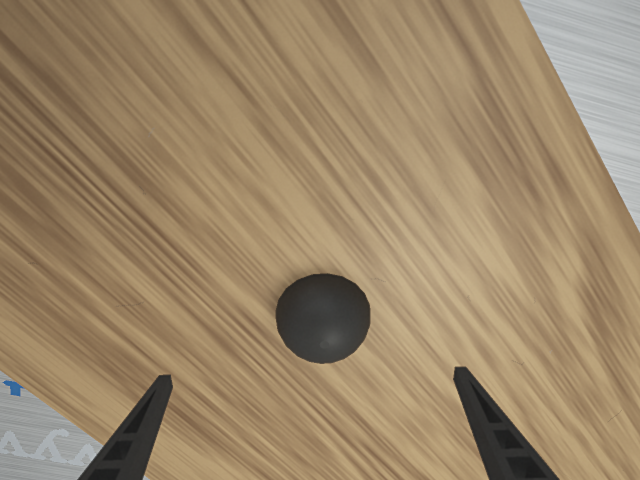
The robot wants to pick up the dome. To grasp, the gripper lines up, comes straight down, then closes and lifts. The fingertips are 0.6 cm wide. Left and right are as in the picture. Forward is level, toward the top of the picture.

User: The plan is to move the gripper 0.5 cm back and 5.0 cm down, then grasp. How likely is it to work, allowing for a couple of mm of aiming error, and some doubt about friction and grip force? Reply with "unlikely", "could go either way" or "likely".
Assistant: could go either way

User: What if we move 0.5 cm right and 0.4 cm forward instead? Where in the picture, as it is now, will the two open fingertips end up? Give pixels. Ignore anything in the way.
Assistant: (184, 371) and (469, 363)

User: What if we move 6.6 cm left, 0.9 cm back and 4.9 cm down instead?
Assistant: (56, 321) and (278, 315)

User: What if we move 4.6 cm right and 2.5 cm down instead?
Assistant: (304, 336) and (551, 329)

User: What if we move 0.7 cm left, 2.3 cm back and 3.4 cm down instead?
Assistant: (183, 367) and (410, 360)

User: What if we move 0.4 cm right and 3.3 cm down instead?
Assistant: (202, 325) and (442, 319)

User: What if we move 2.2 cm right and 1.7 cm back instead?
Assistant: (238, 414) and (507, 407)
